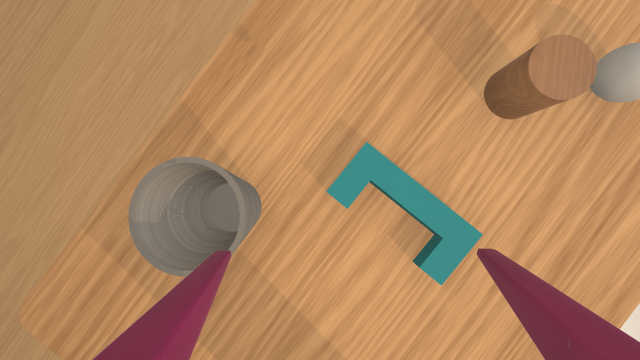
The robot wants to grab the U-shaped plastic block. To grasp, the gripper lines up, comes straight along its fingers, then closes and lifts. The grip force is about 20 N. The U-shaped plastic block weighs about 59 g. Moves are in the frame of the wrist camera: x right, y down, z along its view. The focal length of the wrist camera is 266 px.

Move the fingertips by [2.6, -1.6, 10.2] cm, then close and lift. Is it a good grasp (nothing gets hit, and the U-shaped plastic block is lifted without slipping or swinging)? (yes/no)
no
